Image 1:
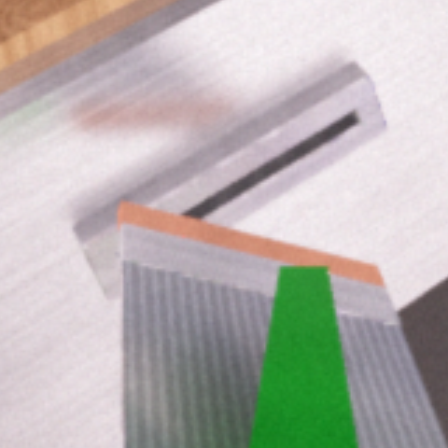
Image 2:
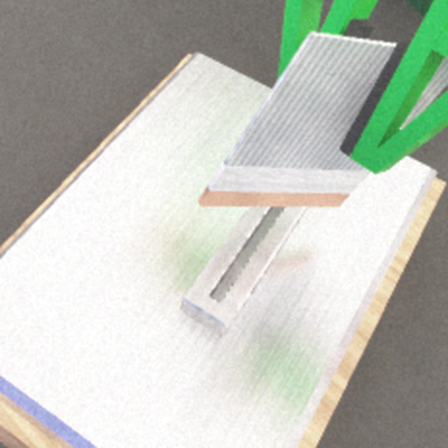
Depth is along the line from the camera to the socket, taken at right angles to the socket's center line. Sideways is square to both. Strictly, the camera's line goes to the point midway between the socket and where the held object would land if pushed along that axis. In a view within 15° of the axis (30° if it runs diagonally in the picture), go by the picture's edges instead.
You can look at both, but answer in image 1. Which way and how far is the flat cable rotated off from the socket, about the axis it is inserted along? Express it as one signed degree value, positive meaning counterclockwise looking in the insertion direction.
-41°
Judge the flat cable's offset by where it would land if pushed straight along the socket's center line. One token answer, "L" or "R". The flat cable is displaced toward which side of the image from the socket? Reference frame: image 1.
L
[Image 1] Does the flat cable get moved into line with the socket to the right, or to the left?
right
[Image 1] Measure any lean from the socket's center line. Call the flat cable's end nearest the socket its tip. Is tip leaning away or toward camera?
away
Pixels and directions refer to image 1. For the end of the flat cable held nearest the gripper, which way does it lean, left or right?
left
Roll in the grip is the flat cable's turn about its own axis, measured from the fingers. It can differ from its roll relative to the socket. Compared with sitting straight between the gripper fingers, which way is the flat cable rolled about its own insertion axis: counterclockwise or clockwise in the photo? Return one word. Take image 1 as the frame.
clockwise
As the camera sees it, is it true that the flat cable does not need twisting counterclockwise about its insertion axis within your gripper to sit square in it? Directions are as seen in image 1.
No
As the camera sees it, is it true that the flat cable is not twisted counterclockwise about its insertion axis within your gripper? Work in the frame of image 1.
Yes
